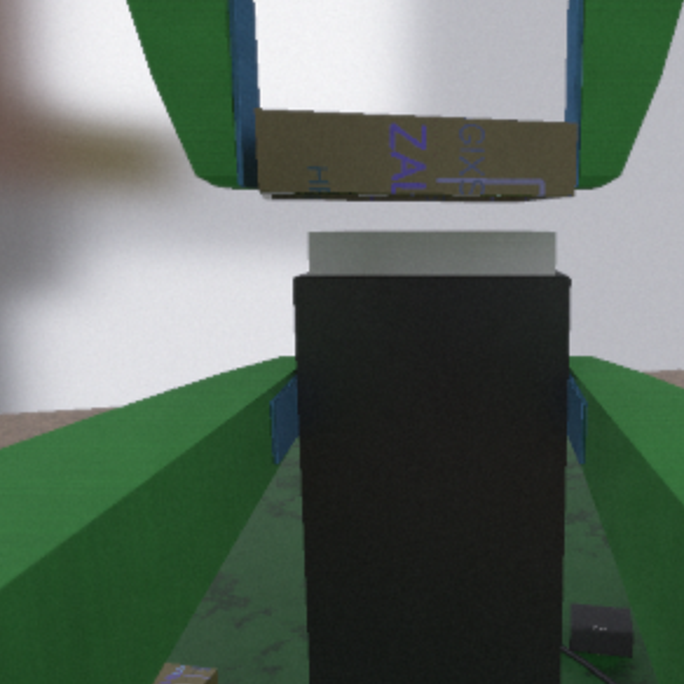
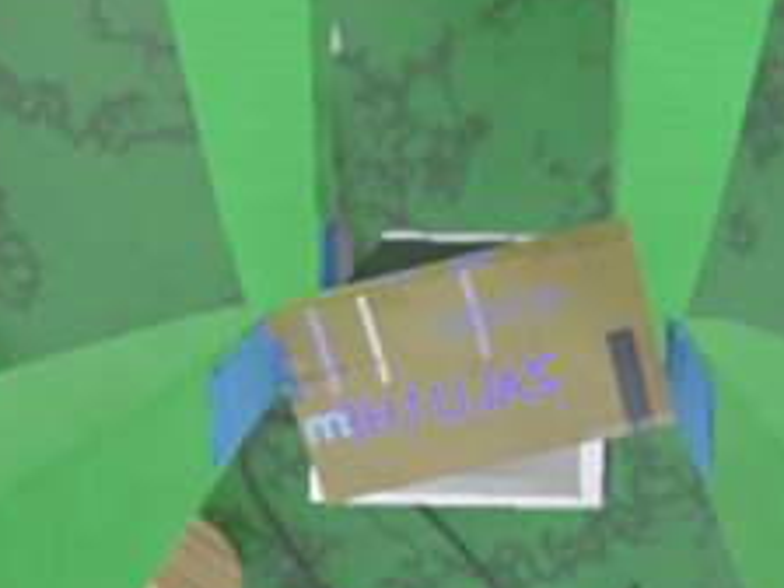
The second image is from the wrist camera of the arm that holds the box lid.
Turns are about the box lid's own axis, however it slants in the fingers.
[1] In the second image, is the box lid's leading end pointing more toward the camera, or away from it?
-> away
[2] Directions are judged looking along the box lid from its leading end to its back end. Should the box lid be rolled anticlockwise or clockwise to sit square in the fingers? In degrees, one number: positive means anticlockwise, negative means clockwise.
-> +15.6
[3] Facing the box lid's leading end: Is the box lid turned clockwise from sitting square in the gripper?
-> yes
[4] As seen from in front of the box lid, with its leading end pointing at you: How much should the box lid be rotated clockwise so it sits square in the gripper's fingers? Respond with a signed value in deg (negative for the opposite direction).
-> -15.6
